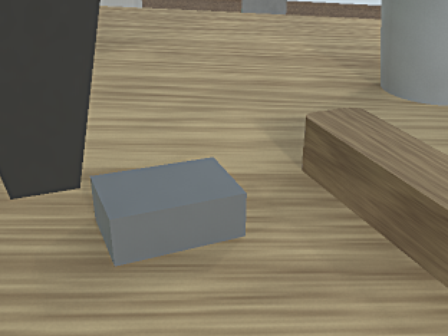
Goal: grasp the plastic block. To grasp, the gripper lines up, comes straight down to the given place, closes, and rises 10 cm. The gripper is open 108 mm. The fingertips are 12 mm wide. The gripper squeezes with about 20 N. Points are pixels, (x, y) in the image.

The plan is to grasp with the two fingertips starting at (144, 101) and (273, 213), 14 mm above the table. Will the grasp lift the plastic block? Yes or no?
No
